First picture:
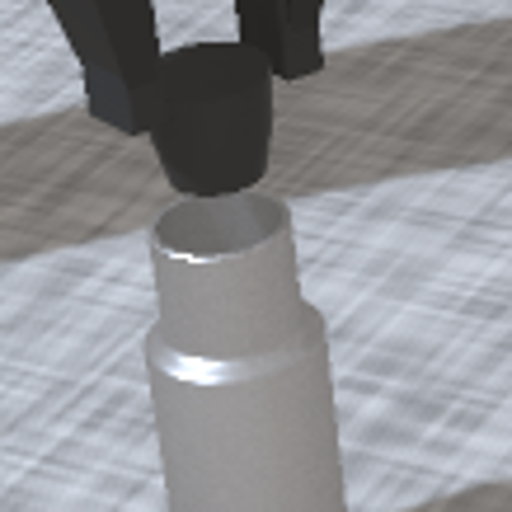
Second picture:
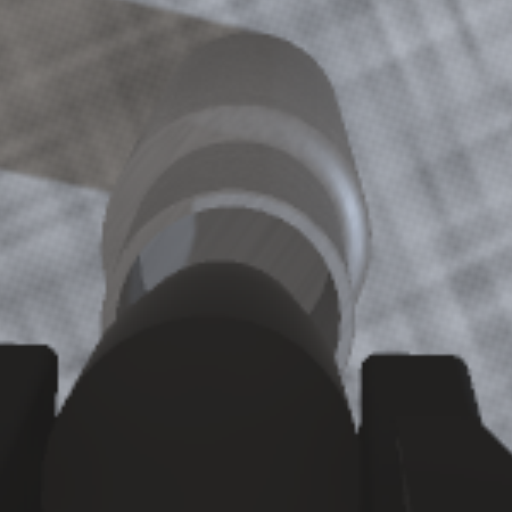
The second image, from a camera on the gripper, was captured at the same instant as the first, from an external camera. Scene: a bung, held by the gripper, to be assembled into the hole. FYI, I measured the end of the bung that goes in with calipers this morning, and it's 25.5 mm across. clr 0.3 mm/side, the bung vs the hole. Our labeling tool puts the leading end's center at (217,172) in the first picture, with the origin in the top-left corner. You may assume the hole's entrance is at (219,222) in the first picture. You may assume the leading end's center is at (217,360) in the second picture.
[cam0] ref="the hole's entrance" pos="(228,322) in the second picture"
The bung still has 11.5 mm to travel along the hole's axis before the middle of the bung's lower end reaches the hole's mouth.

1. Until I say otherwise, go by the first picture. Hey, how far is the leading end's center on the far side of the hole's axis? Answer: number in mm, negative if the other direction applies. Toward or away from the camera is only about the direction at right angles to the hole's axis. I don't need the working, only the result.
-0.3
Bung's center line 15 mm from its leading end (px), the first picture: (208,105)
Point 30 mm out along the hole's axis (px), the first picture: (201,89)
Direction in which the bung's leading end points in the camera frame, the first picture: [0.12, 0.82, 0.55]
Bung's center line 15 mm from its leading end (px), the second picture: (208,435)
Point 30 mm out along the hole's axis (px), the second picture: (213,465)
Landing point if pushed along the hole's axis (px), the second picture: (223,315)
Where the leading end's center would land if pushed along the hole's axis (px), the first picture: (224,222)
